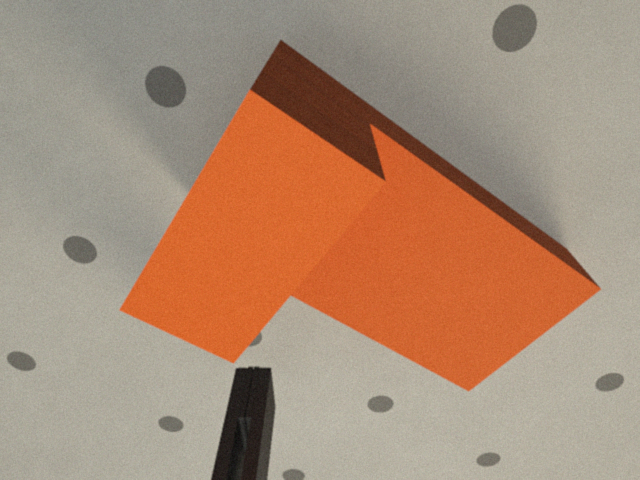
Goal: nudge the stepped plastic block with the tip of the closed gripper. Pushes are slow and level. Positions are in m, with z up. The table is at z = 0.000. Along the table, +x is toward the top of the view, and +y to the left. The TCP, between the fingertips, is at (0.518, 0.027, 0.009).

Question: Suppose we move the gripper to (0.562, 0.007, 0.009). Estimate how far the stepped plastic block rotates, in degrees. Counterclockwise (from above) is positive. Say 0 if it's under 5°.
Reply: 0

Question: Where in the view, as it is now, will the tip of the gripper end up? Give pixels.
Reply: (338, 246)

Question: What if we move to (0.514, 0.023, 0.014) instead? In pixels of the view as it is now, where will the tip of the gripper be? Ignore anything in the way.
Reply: (274, 411)
